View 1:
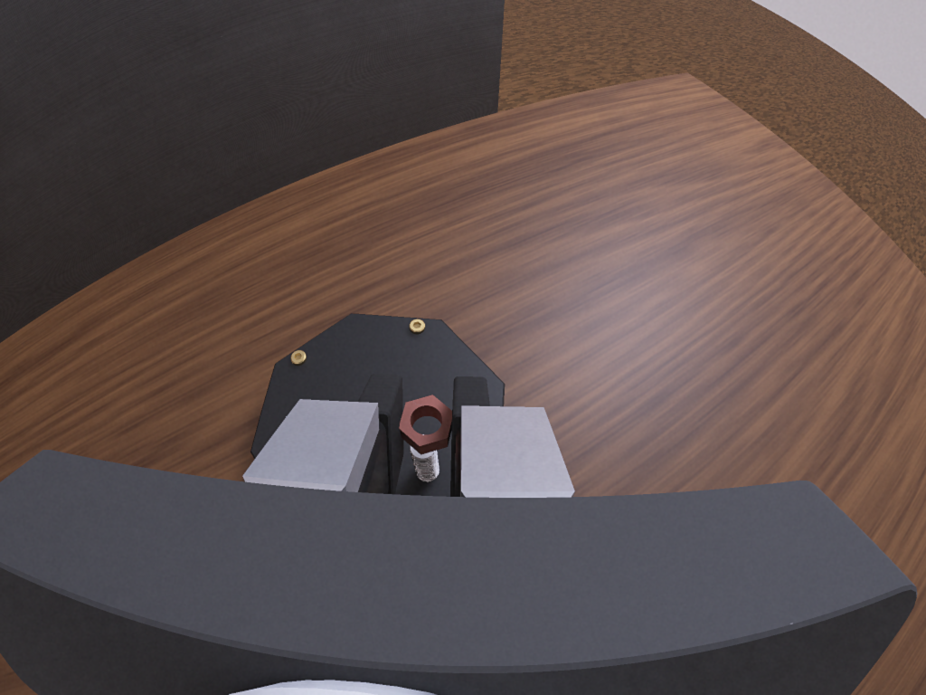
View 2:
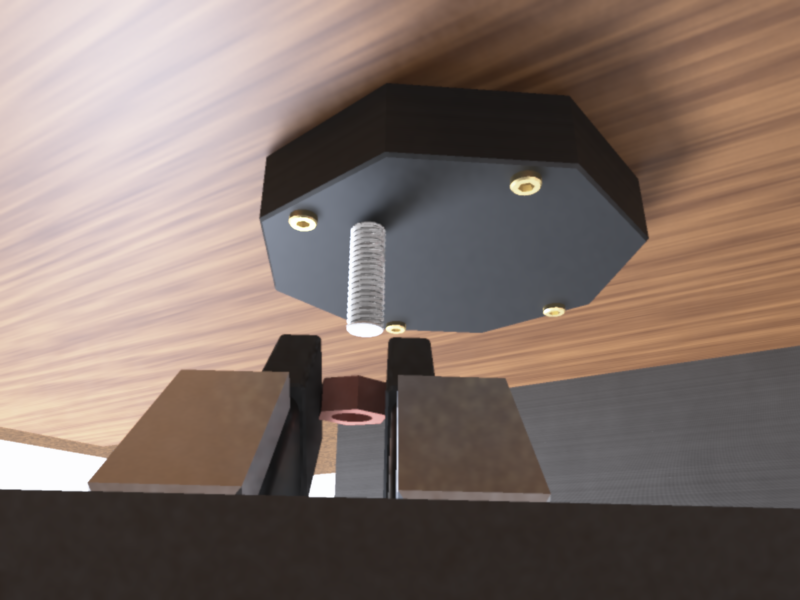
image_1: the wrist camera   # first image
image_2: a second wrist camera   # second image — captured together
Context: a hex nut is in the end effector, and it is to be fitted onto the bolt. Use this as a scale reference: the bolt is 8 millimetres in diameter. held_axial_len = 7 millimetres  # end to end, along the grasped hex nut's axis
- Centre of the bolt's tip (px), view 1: (422, 446)
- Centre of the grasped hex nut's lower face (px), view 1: (427, 430)
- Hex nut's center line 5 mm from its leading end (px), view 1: (426, 422)
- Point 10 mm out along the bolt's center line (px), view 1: (420, 434)
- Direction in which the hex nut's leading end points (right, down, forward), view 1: [-0.02, 0.53, 0.84]
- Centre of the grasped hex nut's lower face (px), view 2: (353, 384)
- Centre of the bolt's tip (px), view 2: (365, 330)
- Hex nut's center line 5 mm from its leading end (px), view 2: (352, 408)
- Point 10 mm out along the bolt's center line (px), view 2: (363, 376)
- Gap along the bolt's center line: 11.6 mm
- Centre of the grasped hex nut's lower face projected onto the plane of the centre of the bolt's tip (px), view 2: (355, 331)
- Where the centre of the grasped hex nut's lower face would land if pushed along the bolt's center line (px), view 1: (429, 444)
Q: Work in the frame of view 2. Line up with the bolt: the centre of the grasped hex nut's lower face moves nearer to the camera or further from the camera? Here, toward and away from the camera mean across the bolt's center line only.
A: Nearer
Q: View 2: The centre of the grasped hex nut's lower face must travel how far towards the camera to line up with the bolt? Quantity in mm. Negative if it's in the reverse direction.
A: +0.7
